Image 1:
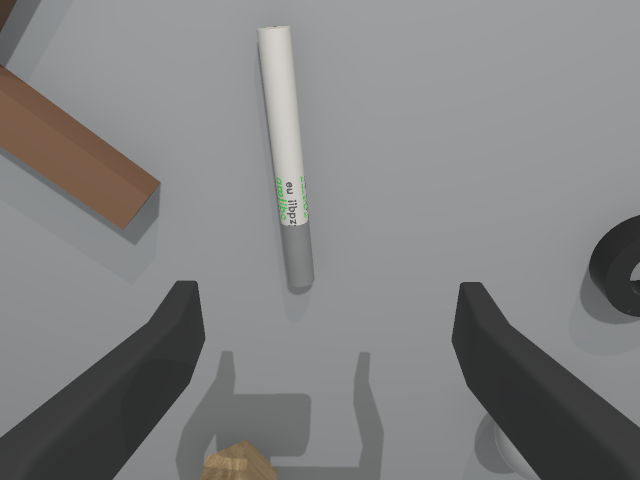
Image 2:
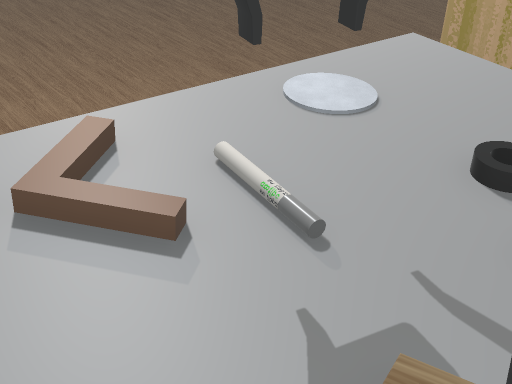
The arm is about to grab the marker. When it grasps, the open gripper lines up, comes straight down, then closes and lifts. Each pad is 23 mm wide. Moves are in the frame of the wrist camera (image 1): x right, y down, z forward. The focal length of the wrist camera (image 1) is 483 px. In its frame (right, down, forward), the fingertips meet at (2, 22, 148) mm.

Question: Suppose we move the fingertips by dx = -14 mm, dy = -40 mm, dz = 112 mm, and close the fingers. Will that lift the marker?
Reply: No.

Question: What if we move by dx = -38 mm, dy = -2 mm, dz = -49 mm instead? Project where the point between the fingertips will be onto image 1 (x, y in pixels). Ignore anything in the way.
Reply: (146, 340)

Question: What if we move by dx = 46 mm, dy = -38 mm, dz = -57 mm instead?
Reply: (579, 158)
